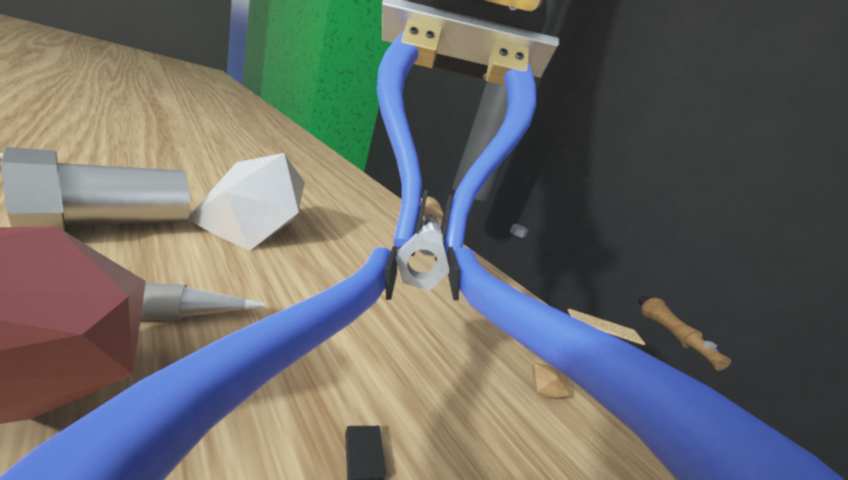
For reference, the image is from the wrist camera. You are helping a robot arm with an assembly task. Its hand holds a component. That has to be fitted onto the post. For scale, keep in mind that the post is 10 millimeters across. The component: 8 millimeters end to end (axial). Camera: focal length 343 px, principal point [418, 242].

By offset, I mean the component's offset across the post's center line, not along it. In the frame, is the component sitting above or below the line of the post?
Below
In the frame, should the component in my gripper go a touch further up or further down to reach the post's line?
up
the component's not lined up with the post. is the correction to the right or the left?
to the right
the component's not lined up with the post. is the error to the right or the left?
to the left
